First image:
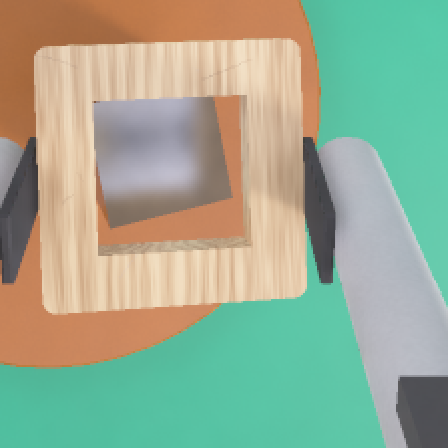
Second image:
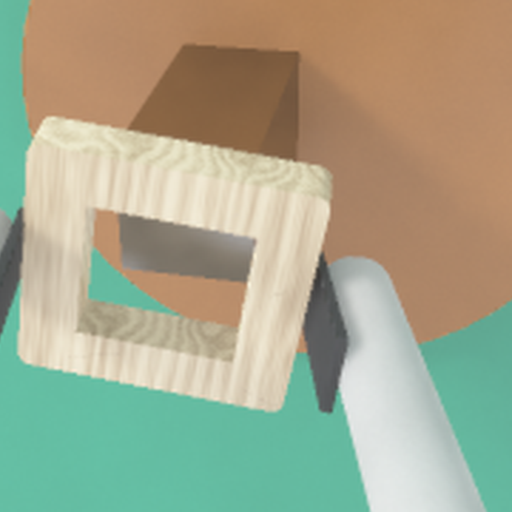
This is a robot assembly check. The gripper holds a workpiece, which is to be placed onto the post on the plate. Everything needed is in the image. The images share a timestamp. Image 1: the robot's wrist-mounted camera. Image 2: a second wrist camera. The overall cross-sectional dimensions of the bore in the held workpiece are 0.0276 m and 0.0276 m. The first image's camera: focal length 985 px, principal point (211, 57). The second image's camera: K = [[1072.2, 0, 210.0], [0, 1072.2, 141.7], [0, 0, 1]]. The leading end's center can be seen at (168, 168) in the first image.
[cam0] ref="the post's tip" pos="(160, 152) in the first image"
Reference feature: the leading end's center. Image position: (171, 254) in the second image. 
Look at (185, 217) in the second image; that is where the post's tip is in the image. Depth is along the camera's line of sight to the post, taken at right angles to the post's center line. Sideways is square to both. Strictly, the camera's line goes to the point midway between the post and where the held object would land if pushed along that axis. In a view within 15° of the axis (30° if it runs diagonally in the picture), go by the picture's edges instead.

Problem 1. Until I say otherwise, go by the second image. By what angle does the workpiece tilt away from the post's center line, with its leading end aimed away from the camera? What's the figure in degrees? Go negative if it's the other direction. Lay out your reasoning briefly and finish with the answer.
Leading end at (171, 254)
10 mm back along its center line: (161, 292)
If it were straight, that would be at (155, 287)
The difference has a component of 2.6 px away from the camera
At about 4.84 px/mm, that's 2.6 / 4.84 = 0.5 mm
Its rear end leans asin(0.5 / 10) = 3° that way, so its leading end points toward the camera
So: -3
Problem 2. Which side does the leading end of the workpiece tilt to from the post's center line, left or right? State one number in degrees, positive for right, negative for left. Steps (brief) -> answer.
Leading end at (171, 254)
10 mm back along its center line: (161, 292)
If it were straight, that would be at (155, 287)
The difference has a component of 7.4 px right
At about 6.12 px/mm, that's 7.4 / 6.12 = 1.2 mm
Its rear end leans asin(1.2 / 10) = 7° that way, so its leading end points left
So: -7
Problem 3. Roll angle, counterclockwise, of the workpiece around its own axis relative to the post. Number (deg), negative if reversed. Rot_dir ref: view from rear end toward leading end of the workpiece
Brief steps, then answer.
Across its leading end, its midline runs from (36, 228) to (307, 280)
Matched to the post, that would run from (37, 246) to (310, 262)
So it's rolled about 10° clockwise
So: -10
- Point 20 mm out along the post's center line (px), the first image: (180, 174)
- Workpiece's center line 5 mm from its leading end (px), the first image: (171, 171)
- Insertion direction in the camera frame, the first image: [-0.23, -0.11, 0.97]
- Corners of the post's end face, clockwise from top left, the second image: (113, 148), (254, 161), (254, 283), (121, 268)
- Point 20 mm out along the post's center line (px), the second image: (155, 279)
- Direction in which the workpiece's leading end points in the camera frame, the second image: [0.14, -0.54, 0.83]
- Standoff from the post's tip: 12.6 mm
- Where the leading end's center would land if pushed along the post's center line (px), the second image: (189, 216)
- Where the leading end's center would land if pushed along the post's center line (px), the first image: (156, 154)
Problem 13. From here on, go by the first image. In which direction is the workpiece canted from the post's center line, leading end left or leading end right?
Right
